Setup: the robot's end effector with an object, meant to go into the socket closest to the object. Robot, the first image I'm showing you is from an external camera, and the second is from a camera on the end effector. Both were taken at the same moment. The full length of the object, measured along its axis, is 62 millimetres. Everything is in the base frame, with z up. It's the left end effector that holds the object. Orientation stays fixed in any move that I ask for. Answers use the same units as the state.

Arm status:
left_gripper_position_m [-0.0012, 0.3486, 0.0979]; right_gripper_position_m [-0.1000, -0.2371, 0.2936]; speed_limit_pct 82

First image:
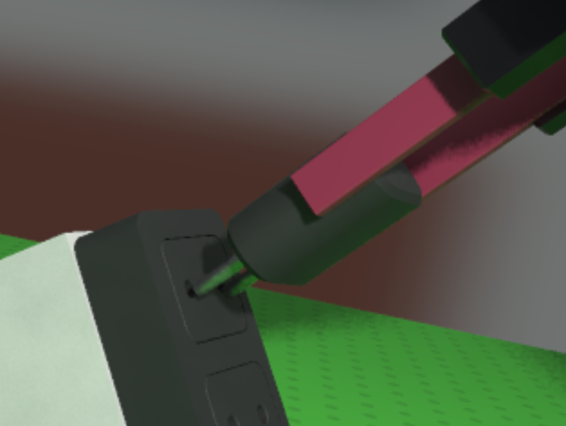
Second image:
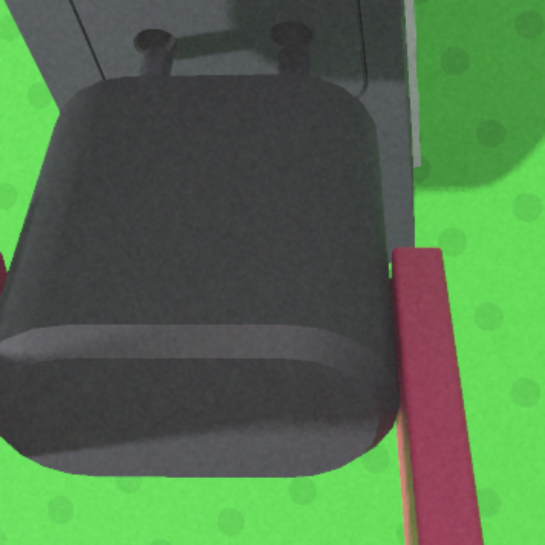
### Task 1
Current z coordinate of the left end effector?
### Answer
0.0979

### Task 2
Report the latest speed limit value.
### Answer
82%

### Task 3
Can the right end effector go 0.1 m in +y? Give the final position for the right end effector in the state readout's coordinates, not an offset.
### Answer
[-0.1000, -0.1371, 0.2936]
